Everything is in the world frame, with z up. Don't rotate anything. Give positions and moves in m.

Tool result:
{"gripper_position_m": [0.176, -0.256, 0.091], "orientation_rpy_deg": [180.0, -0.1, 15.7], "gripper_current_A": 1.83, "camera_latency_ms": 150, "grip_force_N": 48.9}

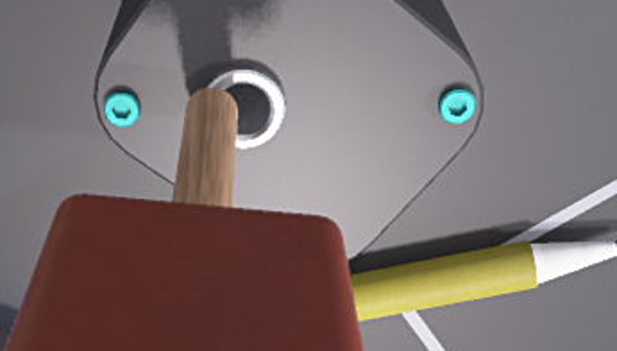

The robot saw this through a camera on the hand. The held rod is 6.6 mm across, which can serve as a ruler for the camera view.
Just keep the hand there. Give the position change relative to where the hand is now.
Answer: [0.000, 0.000, 0.000]
